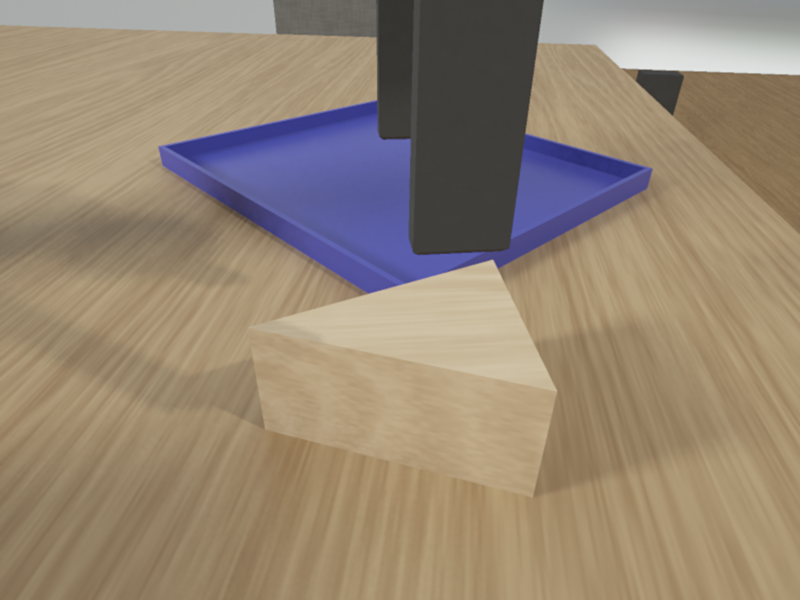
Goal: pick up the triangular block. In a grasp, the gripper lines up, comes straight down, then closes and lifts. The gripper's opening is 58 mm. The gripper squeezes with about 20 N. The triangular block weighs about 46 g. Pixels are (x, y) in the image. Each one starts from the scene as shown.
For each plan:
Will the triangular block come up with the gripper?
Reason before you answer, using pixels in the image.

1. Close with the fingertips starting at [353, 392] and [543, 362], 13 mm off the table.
Way in: a finger hits the triangular block at [341, 311].
Answer: No

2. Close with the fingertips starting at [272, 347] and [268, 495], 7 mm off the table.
Way in: clear.
The fingers overlap it by 29 mm from their tips.
Width at the pads: 8 mm
Once gripped, the pads press on it about 25° from head-on.
Weight: about 46 g
Center of mass: [428, 372], 42 mm horizontally from the middle of where it's gripped
The pads can hold that.
Answer: Yes

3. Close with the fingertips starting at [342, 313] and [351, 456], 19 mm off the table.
Way in: clear.
The fingers overlap it by 18 mm from their tips.
Width at the pads: 26 mm
Once gripped, the pads press on it about 25° from head-on.
Weight: about 46 g
Center of mass: [428, 372], 23 mm horizontally from the middle of where it's gripped
The pads can hold that.
Answer: Yes
